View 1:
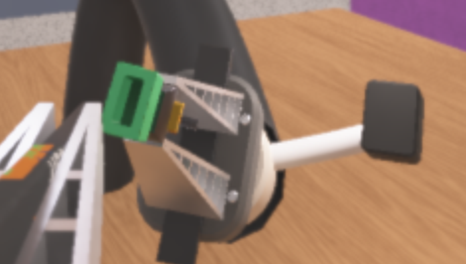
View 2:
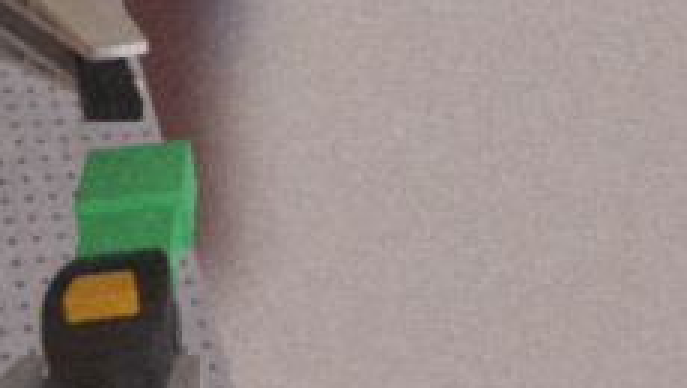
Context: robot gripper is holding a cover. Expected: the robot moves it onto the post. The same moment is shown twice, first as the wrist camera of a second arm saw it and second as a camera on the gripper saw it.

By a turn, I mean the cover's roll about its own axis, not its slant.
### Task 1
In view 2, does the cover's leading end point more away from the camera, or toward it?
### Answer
away
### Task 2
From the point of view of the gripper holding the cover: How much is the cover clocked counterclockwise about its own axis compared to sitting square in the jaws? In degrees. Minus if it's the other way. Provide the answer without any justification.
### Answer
4
